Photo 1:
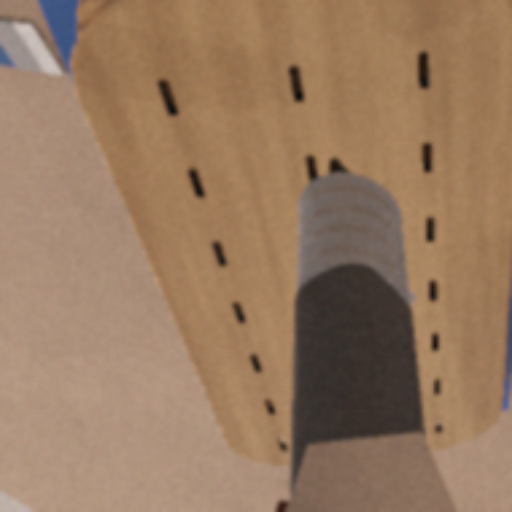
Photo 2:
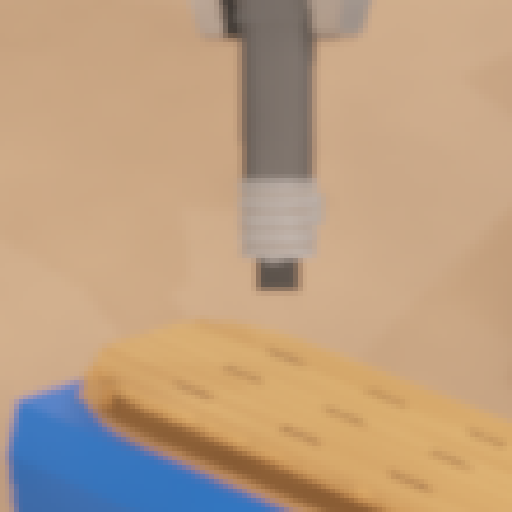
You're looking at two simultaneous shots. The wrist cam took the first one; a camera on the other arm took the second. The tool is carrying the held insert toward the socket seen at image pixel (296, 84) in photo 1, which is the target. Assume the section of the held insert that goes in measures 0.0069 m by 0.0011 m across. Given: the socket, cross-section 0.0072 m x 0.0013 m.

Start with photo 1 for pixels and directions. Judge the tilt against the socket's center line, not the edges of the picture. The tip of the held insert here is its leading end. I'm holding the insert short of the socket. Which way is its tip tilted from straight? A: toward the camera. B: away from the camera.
B
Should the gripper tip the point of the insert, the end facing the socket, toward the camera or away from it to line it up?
Toward the camera
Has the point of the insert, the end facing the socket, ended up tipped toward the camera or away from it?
Away from it
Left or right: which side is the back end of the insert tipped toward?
Left
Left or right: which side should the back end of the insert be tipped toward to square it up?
Right
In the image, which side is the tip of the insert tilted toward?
Right
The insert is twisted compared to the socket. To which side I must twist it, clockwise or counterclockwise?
Clockwise
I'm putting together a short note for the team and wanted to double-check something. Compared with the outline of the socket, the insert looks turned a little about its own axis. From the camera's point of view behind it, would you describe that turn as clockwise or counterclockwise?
Counterclockwise
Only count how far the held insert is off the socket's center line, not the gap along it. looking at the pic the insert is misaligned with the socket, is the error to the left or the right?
to the right
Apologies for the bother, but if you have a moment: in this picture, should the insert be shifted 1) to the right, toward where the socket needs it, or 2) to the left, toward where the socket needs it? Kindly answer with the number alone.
2
